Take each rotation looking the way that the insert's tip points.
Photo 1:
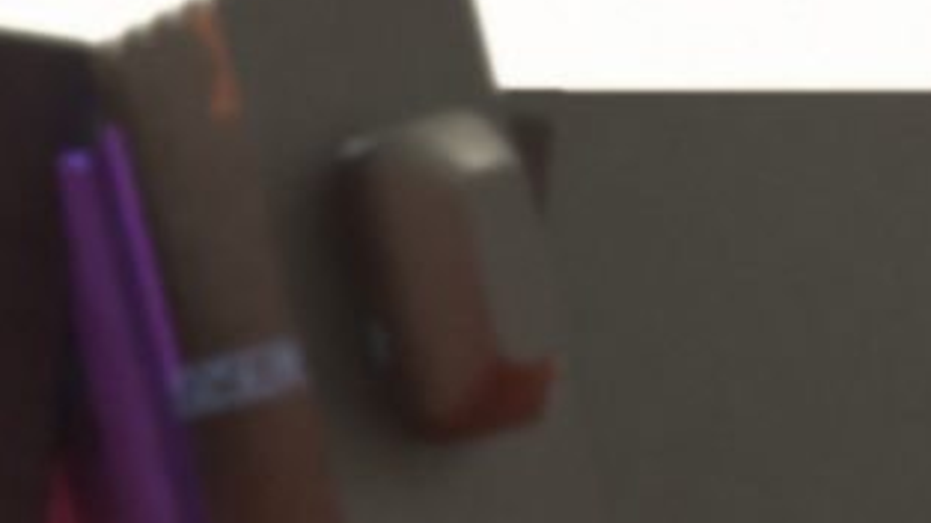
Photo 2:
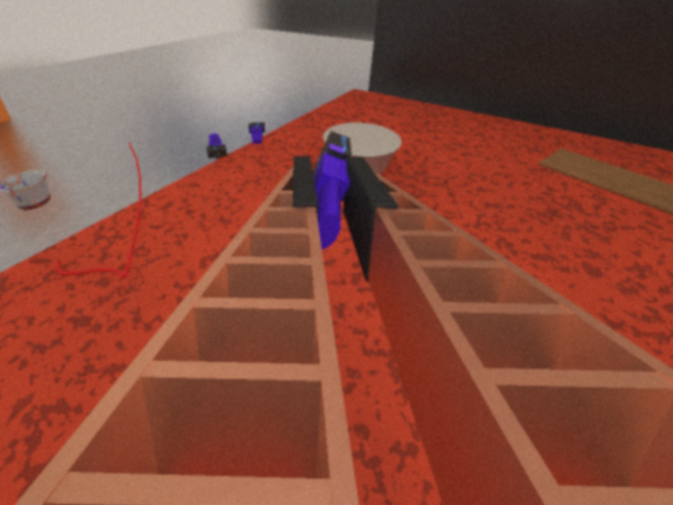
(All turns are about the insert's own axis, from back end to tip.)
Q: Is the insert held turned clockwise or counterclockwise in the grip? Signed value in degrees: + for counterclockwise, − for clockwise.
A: -19
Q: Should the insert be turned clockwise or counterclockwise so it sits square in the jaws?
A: counterclockwise
